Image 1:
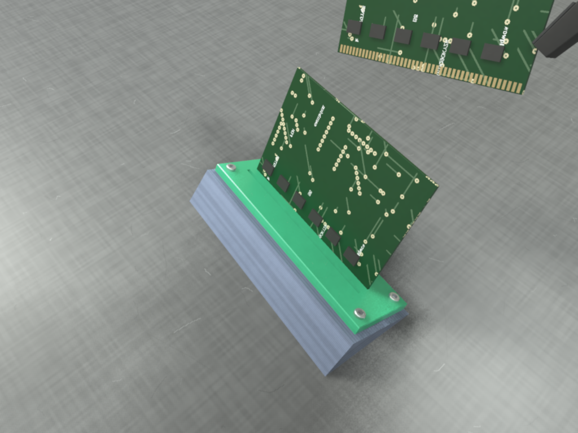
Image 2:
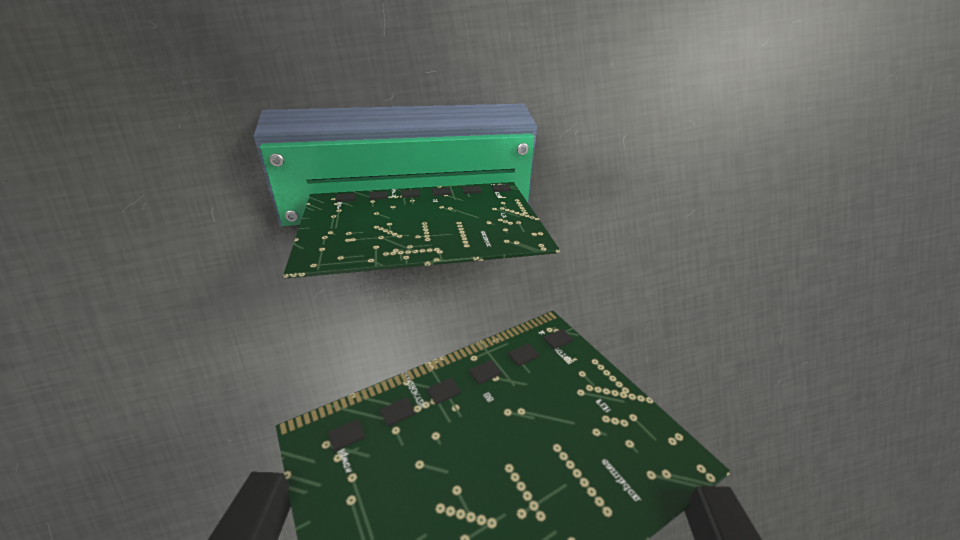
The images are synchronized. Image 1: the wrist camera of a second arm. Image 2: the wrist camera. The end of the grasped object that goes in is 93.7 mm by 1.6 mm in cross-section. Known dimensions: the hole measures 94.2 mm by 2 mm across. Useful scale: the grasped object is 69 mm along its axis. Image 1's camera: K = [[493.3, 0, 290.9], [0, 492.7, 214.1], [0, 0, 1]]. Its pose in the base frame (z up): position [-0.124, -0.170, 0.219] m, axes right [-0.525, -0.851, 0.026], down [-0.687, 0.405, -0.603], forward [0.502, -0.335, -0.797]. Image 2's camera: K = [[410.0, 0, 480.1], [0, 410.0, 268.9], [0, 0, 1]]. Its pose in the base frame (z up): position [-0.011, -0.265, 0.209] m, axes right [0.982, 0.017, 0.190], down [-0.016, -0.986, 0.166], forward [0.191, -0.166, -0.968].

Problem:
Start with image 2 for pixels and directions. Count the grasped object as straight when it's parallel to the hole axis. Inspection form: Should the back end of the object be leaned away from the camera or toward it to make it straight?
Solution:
The back end should be leaned 2° toward the camera.

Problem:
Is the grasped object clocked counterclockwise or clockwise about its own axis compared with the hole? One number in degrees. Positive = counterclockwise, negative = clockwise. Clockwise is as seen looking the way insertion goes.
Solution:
+1

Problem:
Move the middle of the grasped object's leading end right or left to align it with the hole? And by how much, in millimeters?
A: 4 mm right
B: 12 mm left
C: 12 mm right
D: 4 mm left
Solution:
A

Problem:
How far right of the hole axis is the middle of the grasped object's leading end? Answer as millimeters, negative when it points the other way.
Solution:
-4

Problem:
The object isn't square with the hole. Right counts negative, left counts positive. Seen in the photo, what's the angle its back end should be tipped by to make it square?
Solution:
19°

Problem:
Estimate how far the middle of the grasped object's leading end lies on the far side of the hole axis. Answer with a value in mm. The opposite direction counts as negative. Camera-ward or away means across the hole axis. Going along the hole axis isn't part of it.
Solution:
+26
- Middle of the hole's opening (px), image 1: [299, 225]
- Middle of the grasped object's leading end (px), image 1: [418, 70]
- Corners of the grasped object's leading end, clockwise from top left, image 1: [341, 53], [343, 53], [517, 93], [515, 93]
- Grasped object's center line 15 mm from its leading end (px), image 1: [426, 35]
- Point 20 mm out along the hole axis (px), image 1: [314, 195]
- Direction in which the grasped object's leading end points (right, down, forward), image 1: [-0.15, 0.91, 0.39]
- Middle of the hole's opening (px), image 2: [415, 175]
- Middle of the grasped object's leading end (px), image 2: [435, 360]
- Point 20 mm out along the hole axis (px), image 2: [418, 193]
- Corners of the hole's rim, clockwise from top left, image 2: [310, 179], [511, 168], [511, 172], [311, 183]
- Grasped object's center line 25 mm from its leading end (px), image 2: [474, 420]
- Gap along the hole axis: 89 mm
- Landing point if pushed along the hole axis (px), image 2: [415, 226]
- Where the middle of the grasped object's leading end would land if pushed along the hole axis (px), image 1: [335, 219]
